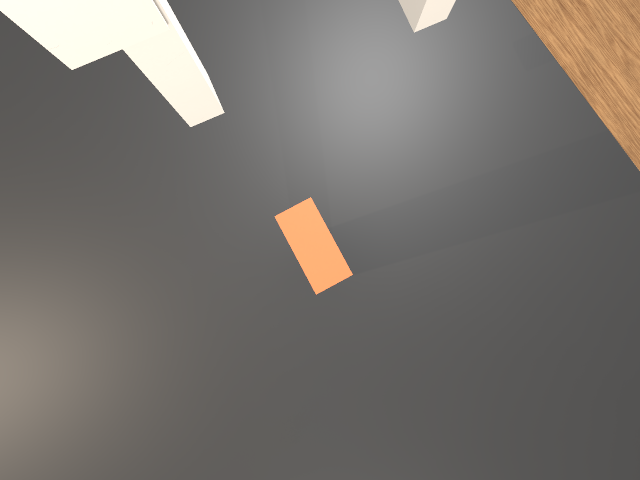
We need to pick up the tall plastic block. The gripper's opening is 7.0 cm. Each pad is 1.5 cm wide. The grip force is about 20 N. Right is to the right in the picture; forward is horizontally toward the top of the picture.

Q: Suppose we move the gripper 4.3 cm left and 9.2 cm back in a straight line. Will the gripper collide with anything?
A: Yes.
